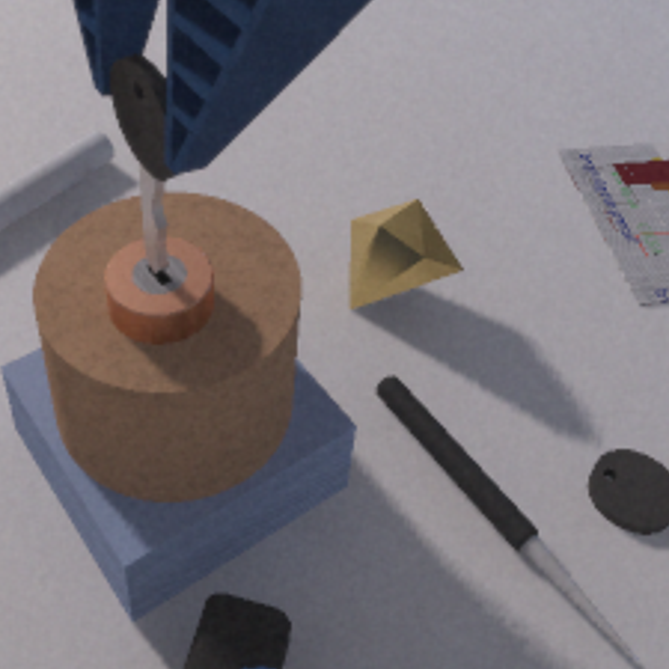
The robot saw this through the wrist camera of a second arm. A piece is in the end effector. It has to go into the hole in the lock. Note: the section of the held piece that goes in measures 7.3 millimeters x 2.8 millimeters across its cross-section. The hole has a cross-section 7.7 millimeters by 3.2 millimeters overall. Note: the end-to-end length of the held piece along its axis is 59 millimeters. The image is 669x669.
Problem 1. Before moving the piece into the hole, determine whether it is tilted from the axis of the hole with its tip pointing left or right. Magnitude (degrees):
0 degrees
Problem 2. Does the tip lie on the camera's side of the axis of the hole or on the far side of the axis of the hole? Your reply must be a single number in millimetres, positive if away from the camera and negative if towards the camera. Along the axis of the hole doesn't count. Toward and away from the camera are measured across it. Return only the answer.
+0.1
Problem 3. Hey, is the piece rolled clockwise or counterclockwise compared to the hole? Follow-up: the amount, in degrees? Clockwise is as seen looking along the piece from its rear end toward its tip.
Unclear from this view: somewhere between 18 degrees clockwise and 13 degrees counterclockwise. A closer look or another angle would help.
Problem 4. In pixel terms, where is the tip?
(158, 268)
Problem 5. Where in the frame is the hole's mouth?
(159, 273)
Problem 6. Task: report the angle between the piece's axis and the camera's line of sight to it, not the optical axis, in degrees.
43 degrees
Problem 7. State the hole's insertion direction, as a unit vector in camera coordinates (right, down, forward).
[-0.03, 0.73, 0.68]
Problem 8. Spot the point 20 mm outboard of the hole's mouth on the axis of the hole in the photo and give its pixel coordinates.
(155, 213)
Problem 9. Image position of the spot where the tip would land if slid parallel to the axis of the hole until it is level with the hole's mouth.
(158, 273)
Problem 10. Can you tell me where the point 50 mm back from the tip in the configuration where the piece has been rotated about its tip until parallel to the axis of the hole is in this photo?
(147, 102)
